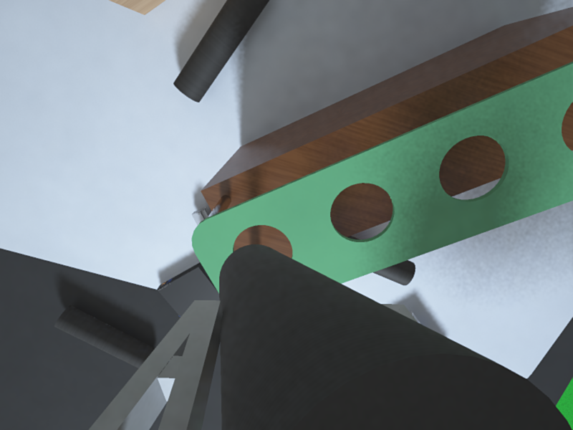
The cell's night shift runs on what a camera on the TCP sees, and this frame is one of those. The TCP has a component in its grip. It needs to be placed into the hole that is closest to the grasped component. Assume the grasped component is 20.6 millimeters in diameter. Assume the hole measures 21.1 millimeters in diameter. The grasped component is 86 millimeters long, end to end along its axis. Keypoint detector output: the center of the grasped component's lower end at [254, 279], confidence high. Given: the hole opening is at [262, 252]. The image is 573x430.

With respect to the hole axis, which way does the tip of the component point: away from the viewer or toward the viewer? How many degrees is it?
away, 24°

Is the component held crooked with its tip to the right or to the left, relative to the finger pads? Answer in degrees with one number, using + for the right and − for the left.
-13

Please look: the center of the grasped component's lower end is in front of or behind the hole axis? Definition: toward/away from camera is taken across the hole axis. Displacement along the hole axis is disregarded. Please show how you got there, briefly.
Tip at [254, 279], hole at [262, 252]
Gap along the axis ≈ 21.4 mm
Pushed straight in, it lands at [262, 246]
Its miss has a component of 5.6 px toward the viewer
Scale that way ≈ 2.56 px/mm
Offset = 5.6 / 2.56 = 2.2 mm
Answer: in front

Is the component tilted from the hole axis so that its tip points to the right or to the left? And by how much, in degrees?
left, 8°
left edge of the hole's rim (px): [233, 246]
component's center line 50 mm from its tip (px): [289, 334]
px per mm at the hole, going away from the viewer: 2.5
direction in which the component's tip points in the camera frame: [-0.19, 0.02, 0.98]
